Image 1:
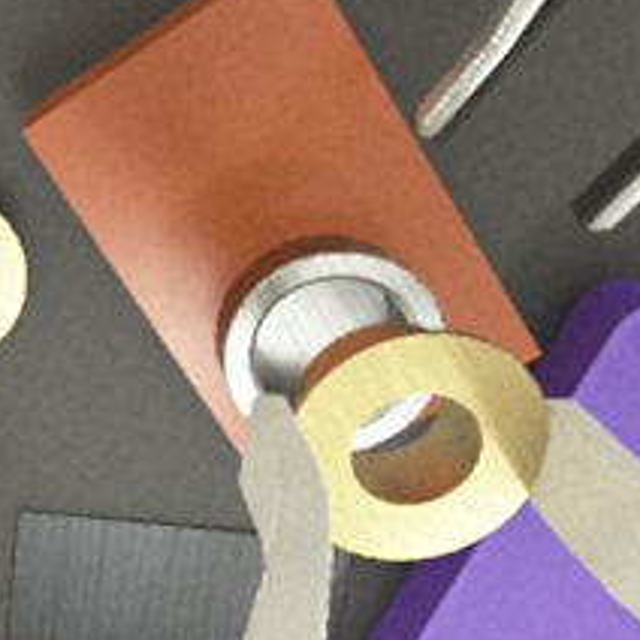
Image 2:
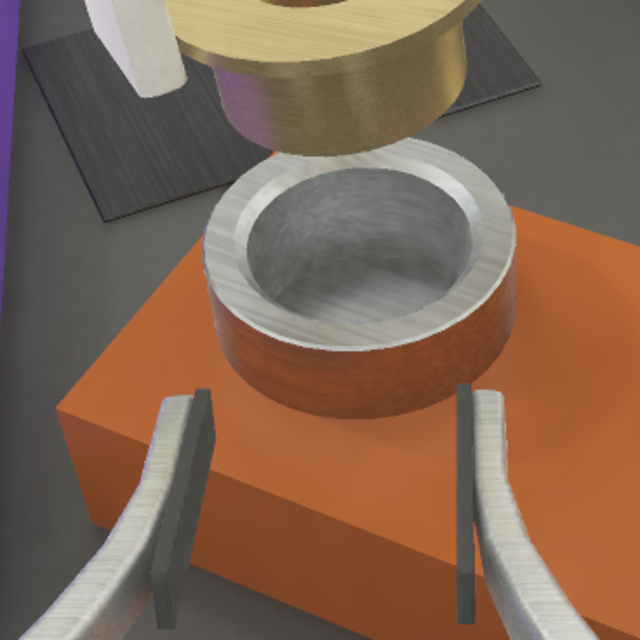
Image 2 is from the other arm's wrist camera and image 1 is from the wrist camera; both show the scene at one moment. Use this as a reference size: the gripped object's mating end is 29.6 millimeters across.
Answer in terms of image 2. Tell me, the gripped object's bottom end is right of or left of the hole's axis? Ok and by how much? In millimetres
0 mm
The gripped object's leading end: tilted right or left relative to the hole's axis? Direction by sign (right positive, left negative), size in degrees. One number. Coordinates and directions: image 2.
4
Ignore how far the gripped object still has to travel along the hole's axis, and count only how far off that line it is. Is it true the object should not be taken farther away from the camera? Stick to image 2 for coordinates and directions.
No
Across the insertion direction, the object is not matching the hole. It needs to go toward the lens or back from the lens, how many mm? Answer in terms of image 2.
Back from the lens, 2 mm.
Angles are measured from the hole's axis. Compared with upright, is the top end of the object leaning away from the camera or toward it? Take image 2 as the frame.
away
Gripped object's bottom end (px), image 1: x=381, y=401
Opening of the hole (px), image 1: x=335, y=356
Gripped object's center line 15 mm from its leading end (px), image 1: x=412, y=446
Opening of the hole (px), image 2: x=358, y=234
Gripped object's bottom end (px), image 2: x=343, y=78
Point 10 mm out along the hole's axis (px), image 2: x=352, y=176
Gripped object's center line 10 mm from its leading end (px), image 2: x=329, y=6
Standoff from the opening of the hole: 27 mm
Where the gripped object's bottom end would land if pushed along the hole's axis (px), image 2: x=360, y=246
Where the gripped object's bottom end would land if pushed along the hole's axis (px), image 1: x=340, y=345
